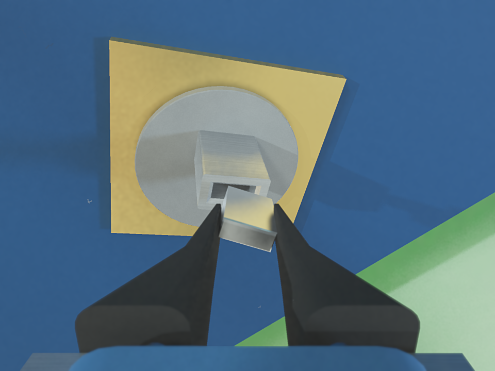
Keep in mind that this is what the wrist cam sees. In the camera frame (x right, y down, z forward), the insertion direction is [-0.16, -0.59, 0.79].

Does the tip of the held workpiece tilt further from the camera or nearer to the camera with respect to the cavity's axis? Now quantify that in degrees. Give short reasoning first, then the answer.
Tip at (247, 200)
30 mm back along its center line: (247, 228)
If it were straight, that would be at (258, 246)
The difference has a component of 16.5 px nearer to the camera
At about 1.75 px/mm, that's 16.5 / 1.75 = 9.4 mm
Its tail end leans asin(9.4 / 30) = 18° that way, so its tip points further from the camera
=> further, 18°
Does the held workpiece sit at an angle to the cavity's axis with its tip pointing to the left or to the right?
right
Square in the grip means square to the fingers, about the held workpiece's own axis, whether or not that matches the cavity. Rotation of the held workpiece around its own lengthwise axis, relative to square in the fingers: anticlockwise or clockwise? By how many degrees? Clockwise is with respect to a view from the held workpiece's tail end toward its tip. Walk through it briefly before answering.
Across its tip, its midline runs from (226, 194) to (268, 206)
Square in the fingers, that would run from (225, 200) to (269, 200)
So it's rolled about 18° clockwise
=> clockwise, 18°
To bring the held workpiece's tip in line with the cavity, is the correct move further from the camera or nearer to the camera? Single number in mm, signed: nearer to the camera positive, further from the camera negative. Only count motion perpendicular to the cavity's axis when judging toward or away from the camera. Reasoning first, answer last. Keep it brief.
Tip at (247, 200), cavity at (233, 194)
Gap along the axis ≈ 14.7 mm
Pushed straight in, it lands at (243, 182)
Its miss has a component of 9.9 px nearer to the camera
Scale that way ≈ 1.55 px/mm
Offset = 9.9 / 1.55 = 6.4 mm
=> -6.4
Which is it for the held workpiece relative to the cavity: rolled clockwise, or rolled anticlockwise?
clockwise
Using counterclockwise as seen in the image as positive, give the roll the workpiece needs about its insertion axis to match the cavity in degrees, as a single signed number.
7
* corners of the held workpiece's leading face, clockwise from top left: (229, 186), (270, 199), (265, 213), (224, 201)
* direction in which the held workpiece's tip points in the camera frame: [0.00, -0.34, 0.94]
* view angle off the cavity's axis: 38°
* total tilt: 19°
